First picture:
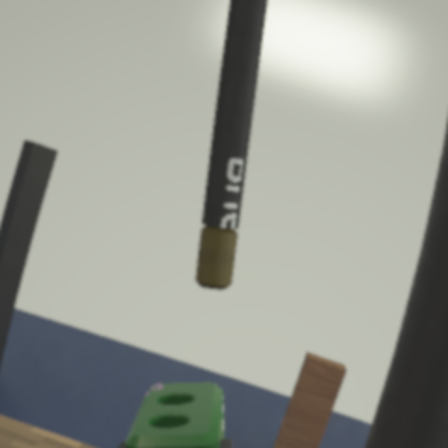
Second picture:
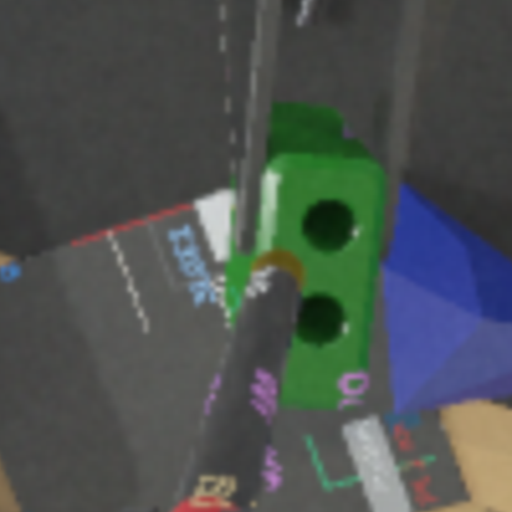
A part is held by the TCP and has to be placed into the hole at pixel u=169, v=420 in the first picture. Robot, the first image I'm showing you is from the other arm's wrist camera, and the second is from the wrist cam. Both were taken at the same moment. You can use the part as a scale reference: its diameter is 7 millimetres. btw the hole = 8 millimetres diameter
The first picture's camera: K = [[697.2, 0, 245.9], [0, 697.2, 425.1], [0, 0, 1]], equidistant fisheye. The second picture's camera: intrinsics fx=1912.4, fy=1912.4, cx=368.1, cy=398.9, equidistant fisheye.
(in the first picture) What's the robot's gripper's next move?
Swing the part's back end 9° to the left, pivoting on its leading end. Shift the part 0.97 cm to the left and 0.07 cm nearer to the camera. Then guide it straight in.
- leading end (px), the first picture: x=212, y=287
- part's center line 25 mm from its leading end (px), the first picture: x=228, y=156
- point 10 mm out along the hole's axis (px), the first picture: x=166, y=371
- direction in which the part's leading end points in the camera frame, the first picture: [-0.12, 0.94, 0.33]
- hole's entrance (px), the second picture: x=329, y=226
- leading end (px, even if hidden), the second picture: x=278, y=273
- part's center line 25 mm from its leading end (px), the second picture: x=265, y=321
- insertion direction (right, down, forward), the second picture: [-0.13, -0.29, 0.95]
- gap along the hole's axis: 2.59 cm
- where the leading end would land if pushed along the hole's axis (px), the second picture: x=262, y=231
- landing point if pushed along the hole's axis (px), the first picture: x=218, y=416

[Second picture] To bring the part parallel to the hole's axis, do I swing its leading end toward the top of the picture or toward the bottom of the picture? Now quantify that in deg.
up, 1°

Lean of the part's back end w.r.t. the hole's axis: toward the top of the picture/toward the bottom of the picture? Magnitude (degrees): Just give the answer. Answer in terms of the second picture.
up, 1°
